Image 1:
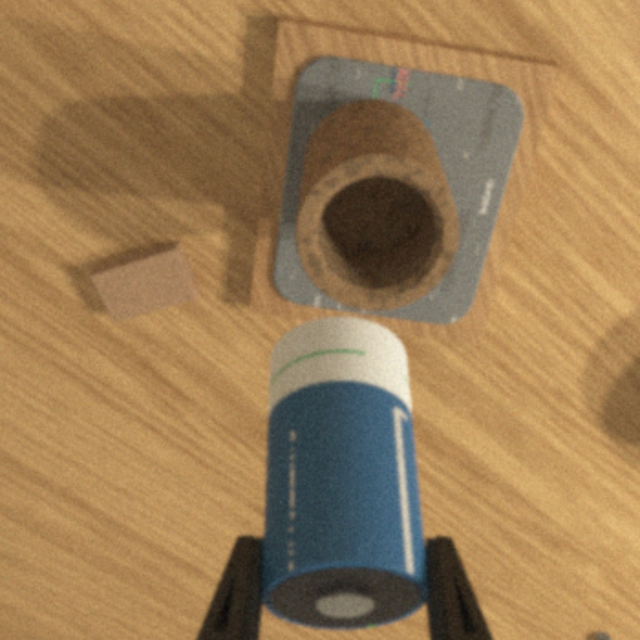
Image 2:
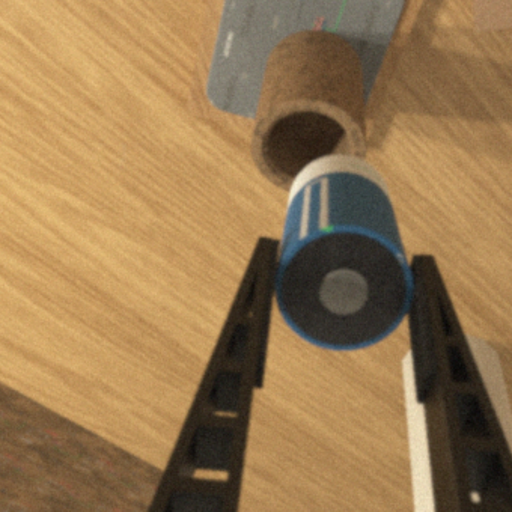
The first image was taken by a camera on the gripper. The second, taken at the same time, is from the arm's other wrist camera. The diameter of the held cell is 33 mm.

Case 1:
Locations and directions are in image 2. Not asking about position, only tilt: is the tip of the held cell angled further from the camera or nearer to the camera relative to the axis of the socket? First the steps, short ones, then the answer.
Tip at [339, 202]
50 mm back along its center line: [342, 270]
If it were straight, that would be at [339, 323]
The difference has a component of 44.9 px nearer to the camera
At about 2.69 px/mm, that's 44.9 / 2.69 = 16.7 mm
Its rear end leans asin(16.7 / 50) = 20° that way, so its tip points further from the camera
Answer: further

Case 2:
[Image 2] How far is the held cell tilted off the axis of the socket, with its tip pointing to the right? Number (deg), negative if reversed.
0

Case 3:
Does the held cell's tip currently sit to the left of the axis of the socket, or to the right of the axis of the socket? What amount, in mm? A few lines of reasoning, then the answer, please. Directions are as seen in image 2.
Tip at [339, 202], socket at [308, 150]
Gap along the axis ≈ 46.8 mm
Pushed straight in, it lands at [340, 125]
Its miss has a component of 30.5 px to the right
Scale that way ≈ 2.56 px/mm
Offset = 30.5 / 2.56 = 11.9 mm
Answer: 11.9 mm right

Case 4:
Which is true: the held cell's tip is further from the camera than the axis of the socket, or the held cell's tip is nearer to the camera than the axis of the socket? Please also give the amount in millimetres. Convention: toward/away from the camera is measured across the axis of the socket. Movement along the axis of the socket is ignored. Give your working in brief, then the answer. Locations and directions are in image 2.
Image 2: tip at [339, 202], socket at [308, 150]
Image 1: tip at [337, 362], socket at [377, 237]
Let g be the gap along the axis, d the offset away from image 2's camera, and s the offset to the right in image 2
s ≈ 11.9 mm
In image 2 it looks 16.5 mm out along the axis: 0.57 g + 0.82 d - 0.03 s = 16.5
In image 1 it looks 28.3 mm out along the axis: 0.37 g - 0.93 d - 0.02 s = 28.3
Solving: g = 46.9 mm, d = -12.0 mm
Answer: 12.0 mm nearer

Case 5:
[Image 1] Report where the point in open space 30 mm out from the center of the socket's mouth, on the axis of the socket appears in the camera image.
[381, 283]

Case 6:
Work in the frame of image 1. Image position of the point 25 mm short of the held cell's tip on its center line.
[340, 448]

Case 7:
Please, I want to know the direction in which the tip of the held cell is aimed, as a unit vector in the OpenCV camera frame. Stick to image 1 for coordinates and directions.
[-0.02, -0.81, 0.59]

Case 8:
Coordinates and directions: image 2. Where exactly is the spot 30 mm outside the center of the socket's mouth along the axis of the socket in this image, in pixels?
[304, 197]

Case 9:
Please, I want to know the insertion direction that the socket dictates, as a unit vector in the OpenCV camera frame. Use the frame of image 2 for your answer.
[0.01, -0.57, 0.82]

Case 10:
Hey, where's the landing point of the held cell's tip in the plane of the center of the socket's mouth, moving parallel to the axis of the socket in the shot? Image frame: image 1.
[338, 280]

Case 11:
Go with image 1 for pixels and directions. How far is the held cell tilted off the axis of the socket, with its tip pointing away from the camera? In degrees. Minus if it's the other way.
-19

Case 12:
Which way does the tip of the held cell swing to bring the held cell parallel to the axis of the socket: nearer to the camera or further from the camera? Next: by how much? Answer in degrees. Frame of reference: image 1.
19° further

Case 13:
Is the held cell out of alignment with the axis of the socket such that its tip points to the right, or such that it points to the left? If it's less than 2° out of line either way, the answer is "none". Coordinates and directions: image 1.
none

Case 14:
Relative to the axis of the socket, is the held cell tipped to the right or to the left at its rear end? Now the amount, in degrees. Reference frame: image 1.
1° right
